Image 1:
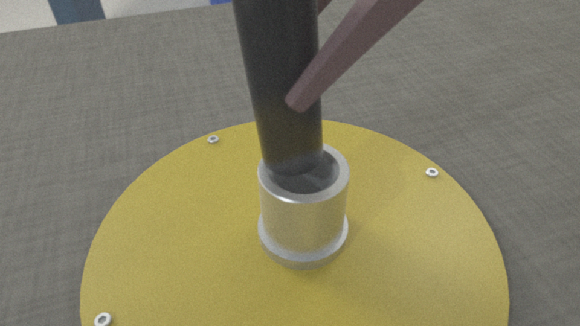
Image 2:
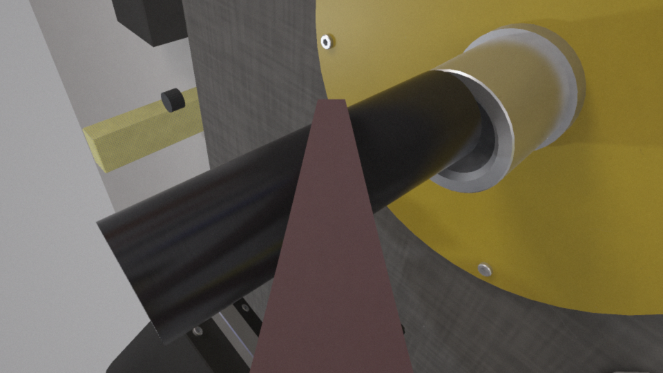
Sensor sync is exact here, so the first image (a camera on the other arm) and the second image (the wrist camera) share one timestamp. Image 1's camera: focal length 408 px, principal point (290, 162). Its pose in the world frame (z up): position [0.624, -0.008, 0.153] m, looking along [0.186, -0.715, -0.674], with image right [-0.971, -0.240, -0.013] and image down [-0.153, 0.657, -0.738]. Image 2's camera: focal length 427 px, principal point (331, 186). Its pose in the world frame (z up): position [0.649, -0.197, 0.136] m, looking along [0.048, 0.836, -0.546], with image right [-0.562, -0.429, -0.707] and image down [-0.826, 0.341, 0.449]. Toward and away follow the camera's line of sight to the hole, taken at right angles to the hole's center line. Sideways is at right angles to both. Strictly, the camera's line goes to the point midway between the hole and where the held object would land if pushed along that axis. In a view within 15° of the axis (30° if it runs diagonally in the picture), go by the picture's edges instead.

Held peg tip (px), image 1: (292, 153)
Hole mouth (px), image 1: (303, 168)
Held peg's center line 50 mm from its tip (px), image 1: (278, 35)
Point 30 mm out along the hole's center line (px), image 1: (304, 102)
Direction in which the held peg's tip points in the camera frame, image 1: [0.09, 0.69, 0.72]
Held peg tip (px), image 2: (441, 116)
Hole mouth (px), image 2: (449, 135)
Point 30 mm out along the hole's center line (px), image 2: (376, 185)
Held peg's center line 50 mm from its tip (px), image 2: (279, 204)
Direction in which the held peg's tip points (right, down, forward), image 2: [0.77, -0.43, 0.47]
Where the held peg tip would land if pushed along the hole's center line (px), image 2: (448, 111)
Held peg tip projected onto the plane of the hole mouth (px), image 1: (292, 159)
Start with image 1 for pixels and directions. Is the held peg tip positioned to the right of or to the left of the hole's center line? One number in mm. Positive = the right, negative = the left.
-4.2
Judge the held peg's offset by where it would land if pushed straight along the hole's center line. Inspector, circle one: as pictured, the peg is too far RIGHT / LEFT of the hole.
Left
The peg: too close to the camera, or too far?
Too far
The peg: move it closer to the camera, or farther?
Closer
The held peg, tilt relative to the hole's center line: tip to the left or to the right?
Right
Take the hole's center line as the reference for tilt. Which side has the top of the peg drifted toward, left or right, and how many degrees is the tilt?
Left, 4°
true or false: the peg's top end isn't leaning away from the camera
true
